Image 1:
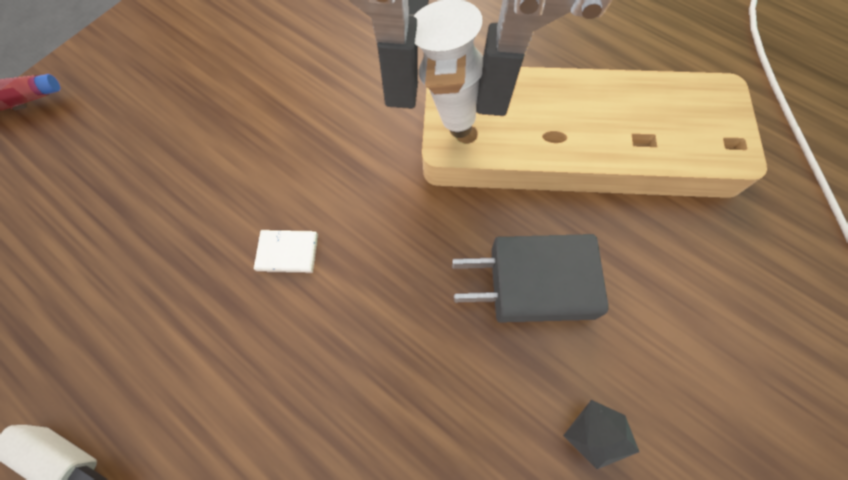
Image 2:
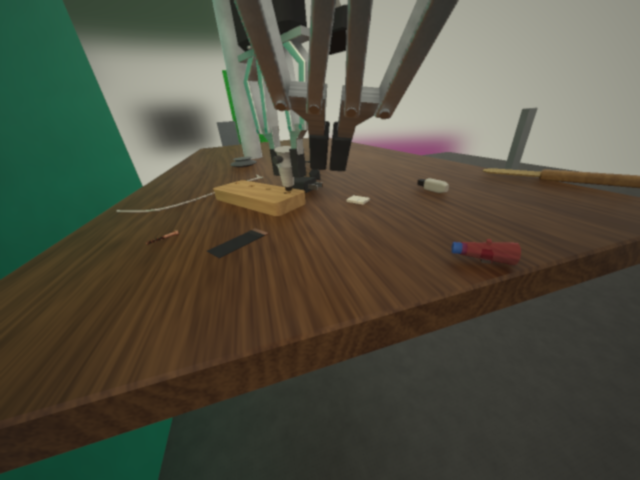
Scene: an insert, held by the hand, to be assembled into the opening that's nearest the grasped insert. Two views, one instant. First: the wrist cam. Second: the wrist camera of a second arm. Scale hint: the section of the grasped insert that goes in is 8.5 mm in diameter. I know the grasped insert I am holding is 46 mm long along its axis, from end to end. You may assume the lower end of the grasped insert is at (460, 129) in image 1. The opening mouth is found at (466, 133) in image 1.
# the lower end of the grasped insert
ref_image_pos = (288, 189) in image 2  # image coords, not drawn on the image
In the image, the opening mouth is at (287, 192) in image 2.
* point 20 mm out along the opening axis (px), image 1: (469, 100)
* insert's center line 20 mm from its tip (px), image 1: (454, 90)
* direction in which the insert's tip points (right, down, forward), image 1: [0.16, 0.44, 0.89]
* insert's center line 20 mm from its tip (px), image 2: (287, 173)
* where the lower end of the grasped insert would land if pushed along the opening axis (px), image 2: (289, 192)
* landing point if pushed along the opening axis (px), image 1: (460, 135)
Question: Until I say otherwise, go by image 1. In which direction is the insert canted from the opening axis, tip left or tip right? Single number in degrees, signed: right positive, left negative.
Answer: +9
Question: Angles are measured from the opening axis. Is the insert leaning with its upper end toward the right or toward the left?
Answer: Its upper end is leaning toward the left.
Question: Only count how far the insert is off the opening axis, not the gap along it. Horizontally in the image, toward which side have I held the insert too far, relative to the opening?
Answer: The left.
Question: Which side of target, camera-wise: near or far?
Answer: Near.
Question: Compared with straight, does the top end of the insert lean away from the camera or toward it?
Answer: away
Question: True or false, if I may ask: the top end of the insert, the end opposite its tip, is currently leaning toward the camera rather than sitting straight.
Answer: False
